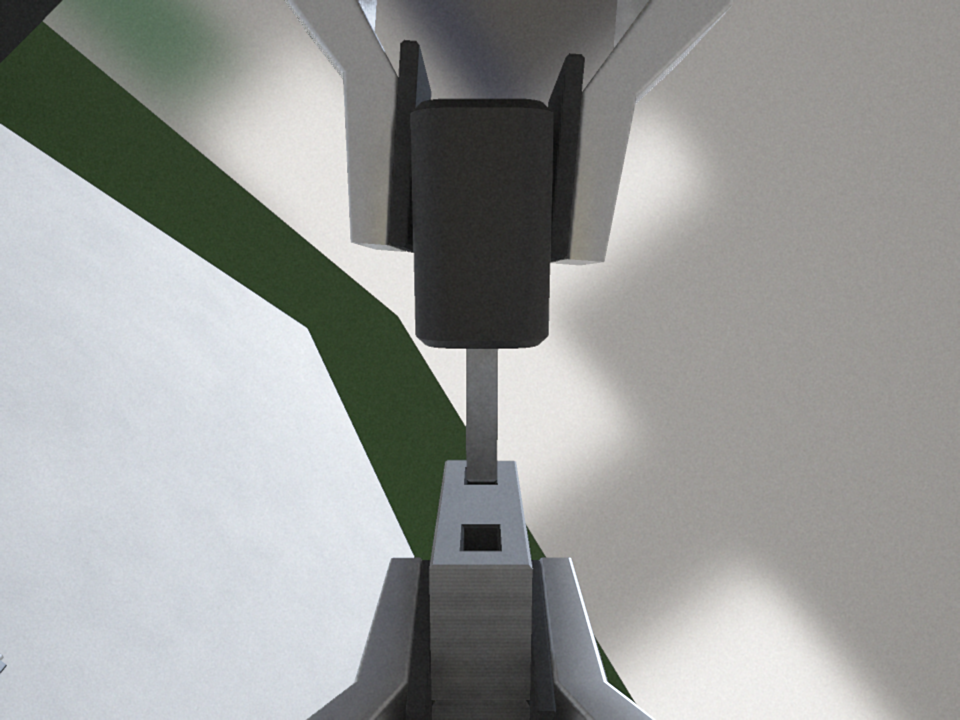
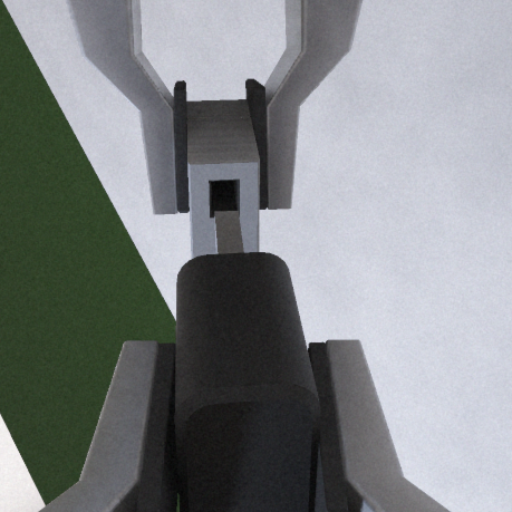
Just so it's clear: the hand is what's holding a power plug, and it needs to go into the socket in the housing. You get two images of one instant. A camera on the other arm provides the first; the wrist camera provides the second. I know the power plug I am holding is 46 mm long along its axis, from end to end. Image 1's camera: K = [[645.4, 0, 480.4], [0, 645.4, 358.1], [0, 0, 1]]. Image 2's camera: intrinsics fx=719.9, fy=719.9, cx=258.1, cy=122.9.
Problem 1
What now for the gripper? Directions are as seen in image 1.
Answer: It's lined up and straight, so push it straight in.
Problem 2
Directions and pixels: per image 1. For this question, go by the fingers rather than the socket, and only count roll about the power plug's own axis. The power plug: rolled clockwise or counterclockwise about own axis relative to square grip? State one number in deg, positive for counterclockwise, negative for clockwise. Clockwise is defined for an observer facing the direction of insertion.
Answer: 0
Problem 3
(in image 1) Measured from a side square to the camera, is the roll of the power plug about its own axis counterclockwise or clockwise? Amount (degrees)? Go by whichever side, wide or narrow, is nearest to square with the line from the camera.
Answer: 0°
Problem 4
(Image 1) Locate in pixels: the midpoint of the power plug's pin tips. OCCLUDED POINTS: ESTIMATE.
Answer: (481, 446)
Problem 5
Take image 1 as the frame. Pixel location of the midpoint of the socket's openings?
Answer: (480, 503)
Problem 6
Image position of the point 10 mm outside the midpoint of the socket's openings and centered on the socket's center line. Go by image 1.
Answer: (480, 440)
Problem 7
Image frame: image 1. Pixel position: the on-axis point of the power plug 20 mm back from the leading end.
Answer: (481, 313)
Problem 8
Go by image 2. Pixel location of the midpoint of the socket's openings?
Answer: (225, 249)
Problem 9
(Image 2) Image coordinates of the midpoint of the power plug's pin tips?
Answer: (227, 278)
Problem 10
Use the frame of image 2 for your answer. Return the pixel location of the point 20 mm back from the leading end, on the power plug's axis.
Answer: (234, 358)
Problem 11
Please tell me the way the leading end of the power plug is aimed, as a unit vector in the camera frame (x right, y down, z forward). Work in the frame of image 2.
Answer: [-0.10, -0.40, 0.91]
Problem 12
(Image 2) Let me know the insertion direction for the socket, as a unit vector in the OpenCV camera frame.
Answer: [-0.10, -0.40, 0.91]
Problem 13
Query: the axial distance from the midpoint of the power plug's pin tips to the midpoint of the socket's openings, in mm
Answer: 9
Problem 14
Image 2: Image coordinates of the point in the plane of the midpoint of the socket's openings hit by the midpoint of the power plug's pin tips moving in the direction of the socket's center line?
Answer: (224, 249)
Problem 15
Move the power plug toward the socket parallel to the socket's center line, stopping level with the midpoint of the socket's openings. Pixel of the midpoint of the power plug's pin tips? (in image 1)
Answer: (481, 503)
